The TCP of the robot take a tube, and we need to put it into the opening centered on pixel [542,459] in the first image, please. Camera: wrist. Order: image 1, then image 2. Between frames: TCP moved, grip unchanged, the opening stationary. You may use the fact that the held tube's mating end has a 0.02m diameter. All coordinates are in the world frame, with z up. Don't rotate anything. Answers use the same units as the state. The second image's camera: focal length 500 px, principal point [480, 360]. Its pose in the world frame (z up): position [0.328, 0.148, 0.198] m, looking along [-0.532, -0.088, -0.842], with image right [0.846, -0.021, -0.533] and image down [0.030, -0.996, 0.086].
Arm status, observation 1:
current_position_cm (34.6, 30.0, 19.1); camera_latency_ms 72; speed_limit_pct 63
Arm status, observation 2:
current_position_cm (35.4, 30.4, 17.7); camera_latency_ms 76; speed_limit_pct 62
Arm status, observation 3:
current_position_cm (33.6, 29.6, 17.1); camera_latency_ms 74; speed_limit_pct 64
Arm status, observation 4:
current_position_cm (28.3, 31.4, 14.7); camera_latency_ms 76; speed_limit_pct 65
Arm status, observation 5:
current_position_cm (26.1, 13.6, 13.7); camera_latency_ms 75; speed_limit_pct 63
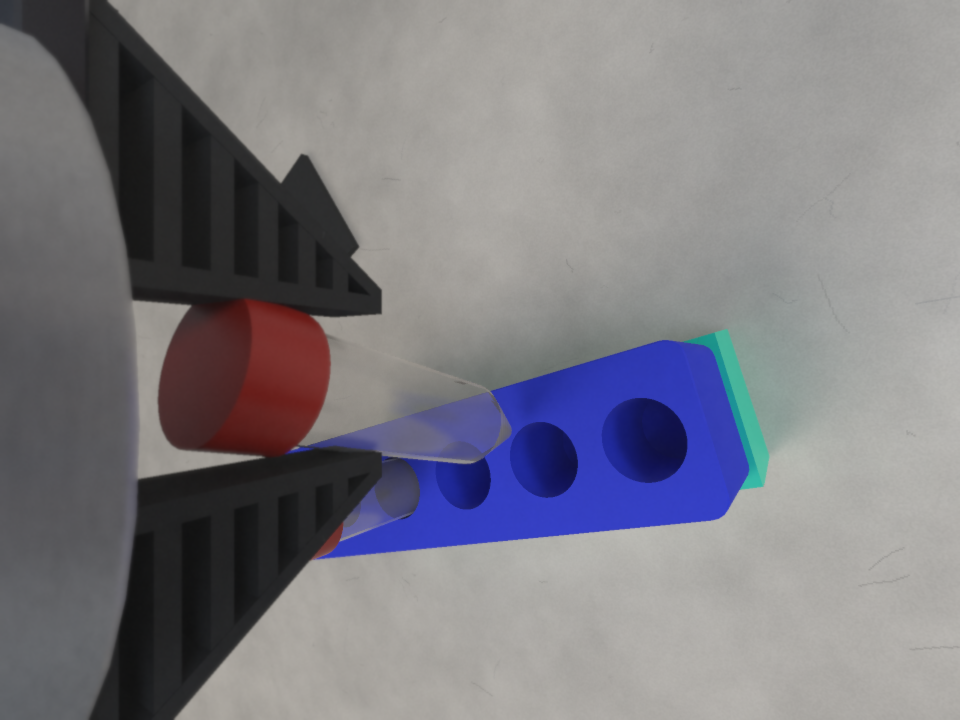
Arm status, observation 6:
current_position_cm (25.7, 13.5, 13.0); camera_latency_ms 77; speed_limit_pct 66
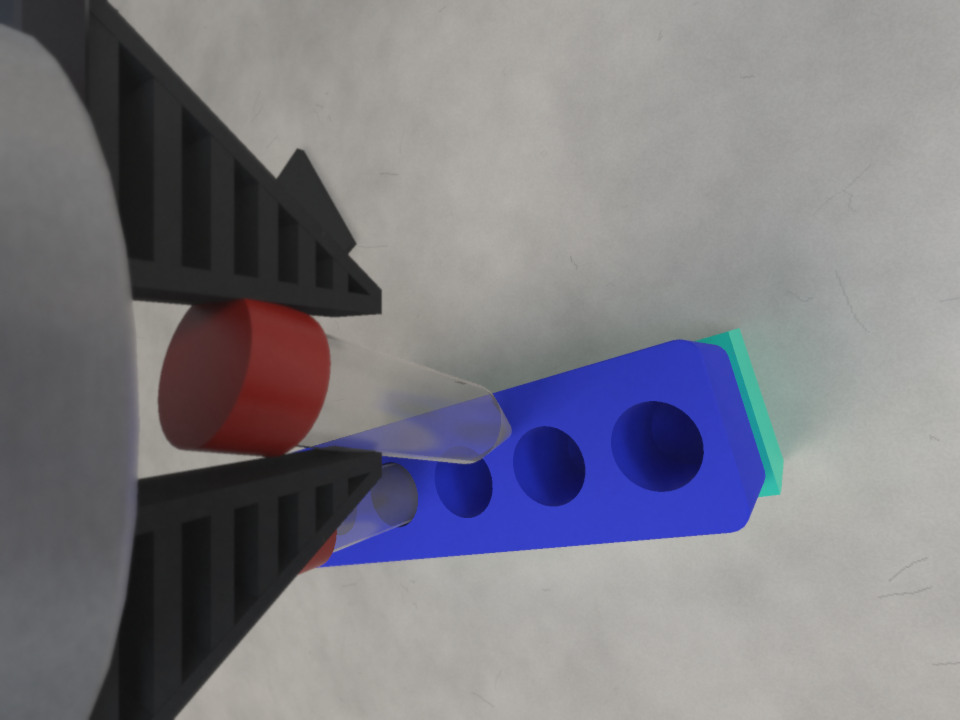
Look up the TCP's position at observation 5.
(26.1, 13.6, 13.7)

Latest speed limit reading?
66%

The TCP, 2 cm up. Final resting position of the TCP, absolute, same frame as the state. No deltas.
(25.7, 13.5, 15.0)
